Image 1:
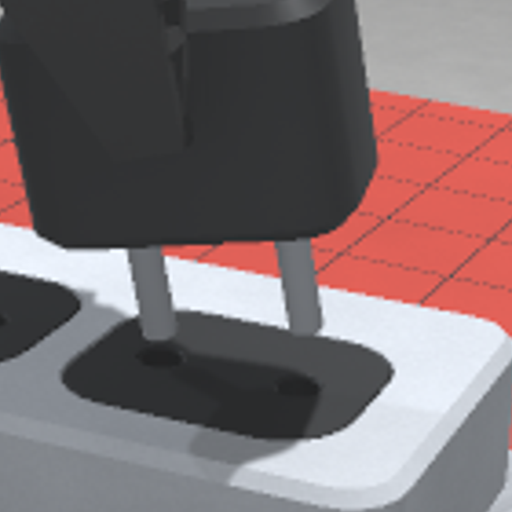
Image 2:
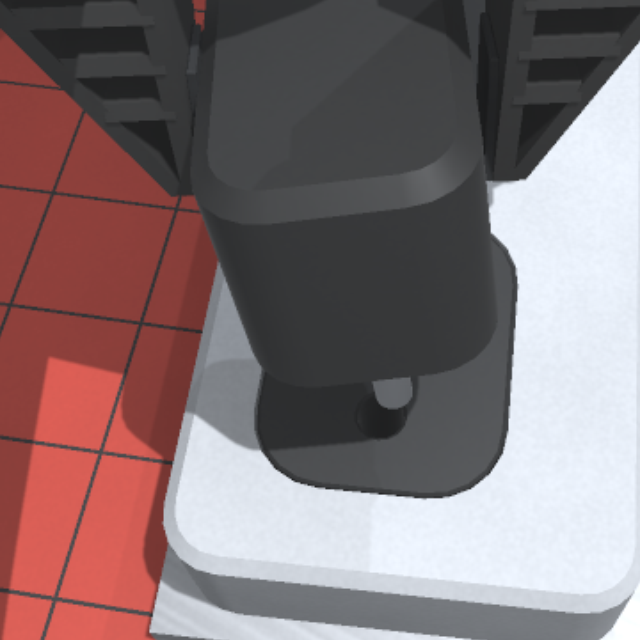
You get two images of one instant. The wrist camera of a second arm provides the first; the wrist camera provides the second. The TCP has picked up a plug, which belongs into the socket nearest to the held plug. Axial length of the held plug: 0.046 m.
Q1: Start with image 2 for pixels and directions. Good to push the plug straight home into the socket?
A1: No. Swing the plug's upper end 5° right and 10° to the near side, pivoting on its bottom. Twist it 10° clockwise, as seen from its upper end. Then guide it straight in.
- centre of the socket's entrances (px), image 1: [229, 371]
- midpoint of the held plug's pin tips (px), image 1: [233, 333]
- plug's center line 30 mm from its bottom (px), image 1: [193, 111]
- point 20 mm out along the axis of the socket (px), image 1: [233, 223]
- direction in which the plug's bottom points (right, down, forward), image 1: [0.13, 0.91, 0.40]
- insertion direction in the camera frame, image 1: [-0.06, 0.93, 0.35]
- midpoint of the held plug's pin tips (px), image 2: [390, 329]
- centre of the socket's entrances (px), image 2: [390, 344]
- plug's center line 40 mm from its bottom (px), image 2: [340, 89]
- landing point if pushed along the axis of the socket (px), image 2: [391, 347]
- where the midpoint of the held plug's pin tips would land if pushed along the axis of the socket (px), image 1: [232, 370]
